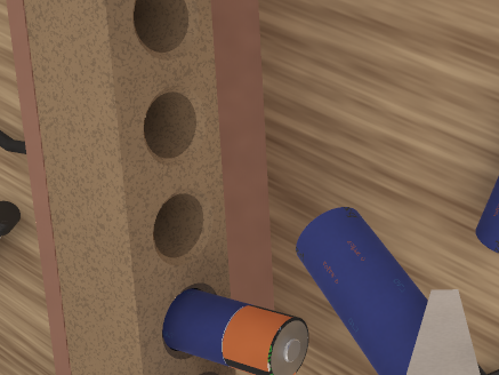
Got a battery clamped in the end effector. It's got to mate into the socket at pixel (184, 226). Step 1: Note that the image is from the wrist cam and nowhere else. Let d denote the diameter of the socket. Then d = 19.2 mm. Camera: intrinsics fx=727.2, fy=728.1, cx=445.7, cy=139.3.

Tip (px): [328, 234]
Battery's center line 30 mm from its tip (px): [392, 321]
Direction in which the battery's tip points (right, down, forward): [-0.58, -0.58, 0.57]
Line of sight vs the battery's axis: 55 deg
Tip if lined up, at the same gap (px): [345, 262]
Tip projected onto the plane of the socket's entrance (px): [163, 200]
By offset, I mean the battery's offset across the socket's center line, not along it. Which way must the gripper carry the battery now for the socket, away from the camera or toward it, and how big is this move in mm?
Away from the camera, 10.6 mm.
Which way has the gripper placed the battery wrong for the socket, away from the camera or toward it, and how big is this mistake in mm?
Toward the camera, 10.6 mm.
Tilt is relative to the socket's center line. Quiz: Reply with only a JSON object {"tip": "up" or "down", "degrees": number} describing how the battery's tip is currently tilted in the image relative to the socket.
{"tip": "up", "degrees": 33}
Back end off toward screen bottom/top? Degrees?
Toward screen bottom, 33°
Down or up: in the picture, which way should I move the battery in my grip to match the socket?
down
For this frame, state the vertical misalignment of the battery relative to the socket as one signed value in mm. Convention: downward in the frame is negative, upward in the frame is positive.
+6.0 mm
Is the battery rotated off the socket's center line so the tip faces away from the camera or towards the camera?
Away
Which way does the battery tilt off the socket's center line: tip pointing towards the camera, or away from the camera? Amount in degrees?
Away, 9 deg
